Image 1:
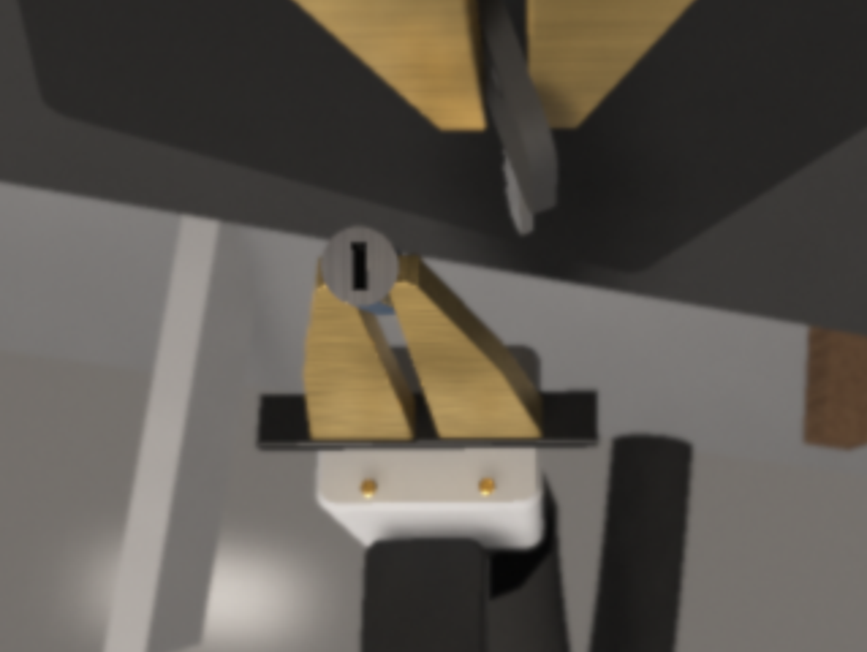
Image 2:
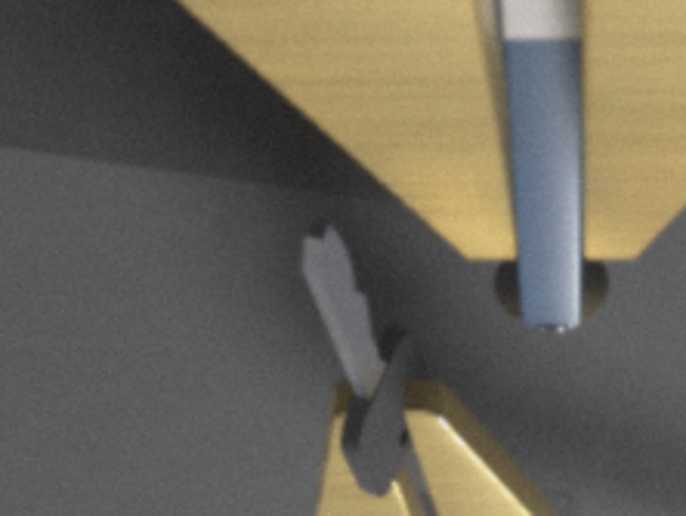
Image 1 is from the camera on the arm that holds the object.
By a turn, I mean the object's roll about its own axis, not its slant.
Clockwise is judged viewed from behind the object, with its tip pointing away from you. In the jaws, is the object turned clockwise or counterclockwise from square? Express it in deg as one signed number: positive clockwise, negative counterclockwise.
-20
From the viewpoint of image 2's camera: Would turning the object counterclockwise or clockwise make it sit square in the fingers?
counterclockwise
